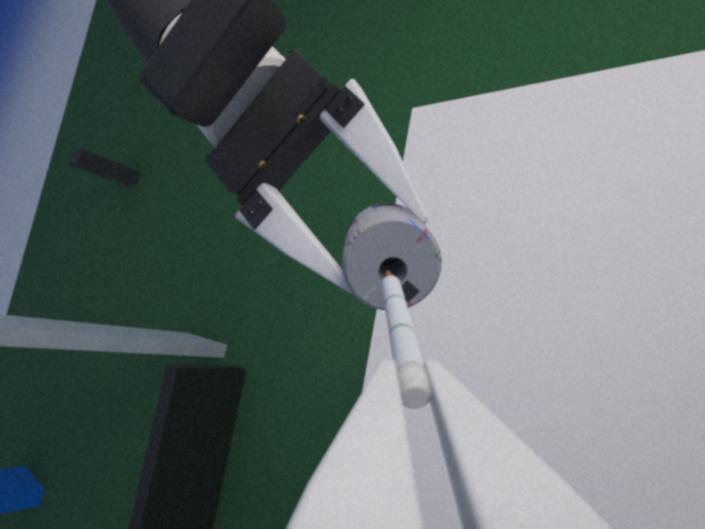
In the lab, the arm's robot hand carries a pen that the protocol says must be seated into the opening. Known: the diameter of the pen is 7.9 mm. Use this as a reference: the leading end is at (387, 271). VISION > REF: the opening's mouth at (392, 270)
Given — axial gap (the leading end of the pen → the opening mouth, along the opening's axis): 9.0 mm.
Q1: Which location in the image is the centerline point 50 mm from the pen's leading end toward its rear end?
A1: (397, 314)
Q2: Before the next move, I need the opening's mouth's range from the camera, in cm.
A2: 20.2 cm
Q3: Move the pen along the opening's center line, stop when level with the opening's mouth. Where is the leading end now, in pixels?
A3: (386, 265)
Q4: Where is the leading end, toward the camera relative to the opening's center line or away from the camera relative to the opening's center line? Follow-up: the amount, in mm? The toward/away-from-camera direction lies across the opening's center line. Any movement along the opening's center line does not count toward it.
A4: toward, 3.4 mm
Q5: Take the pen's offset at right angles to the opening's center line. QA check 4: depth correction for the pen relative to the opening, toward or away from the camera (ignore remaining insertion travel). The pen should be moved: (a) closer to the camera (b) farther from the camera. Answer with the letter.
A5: b
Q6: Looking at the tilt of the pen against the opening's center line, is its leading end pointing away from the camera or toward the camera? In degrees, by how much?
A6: away, 1°
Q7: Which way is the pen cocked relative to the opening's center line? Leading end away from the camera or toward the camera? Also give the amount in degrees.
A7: away, 1°
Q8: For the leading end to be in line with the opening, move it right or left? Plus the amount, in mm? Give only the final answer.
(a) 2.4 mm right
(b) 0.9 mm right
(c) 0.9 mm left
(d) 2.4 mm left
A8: a
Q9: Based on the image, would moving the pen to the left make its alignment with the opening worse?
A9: Yes
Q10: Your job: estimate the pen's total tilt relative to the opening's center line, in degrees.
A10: 1°
